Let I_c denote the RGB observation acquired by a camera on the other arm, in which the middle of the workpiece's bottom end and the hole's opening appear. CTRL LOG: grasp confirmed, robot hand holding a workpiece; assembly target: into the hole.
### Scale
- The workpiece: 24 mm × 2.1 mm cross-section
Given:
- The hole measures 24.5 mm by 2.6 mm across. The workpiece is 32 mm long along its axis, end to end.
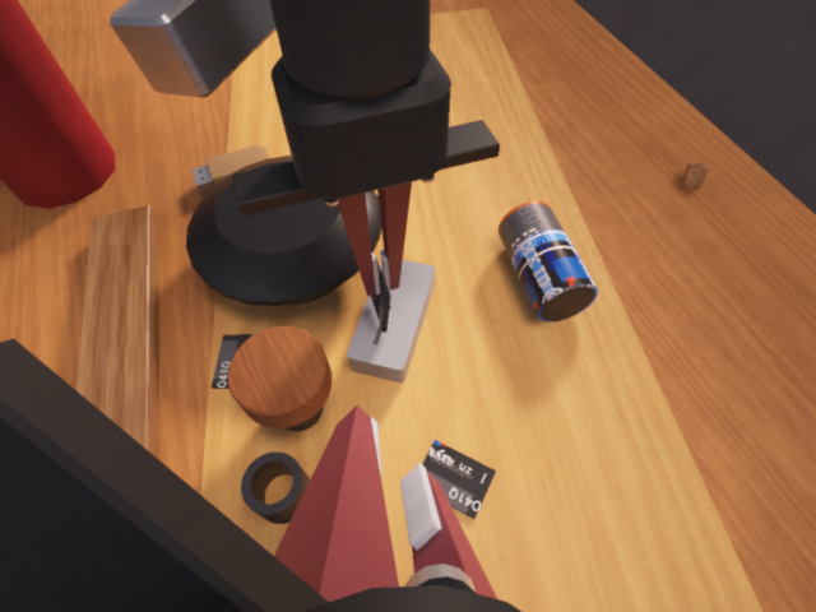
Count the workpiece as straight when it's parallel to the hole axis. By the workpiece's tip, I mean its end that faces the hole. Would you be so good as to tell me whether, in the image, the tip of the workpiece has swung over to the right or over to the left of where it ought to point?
It has swung 7° over to the left.
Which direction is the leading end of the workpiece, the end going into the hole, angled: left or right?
left
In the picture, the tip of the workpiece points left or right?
left
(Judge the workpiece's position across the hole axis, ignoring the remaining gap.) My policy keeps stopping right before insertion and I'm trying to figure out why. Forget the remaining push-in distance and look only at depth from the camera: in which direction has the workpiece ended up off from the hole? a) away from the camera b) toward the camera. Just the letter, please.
a
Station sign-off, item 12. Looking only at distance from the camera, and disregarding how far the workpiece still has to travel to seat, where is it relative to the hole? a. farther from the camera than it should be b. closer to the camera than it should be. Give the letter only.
a
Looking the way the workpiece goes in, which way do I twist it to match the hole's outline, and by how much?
Clockwise, 34°
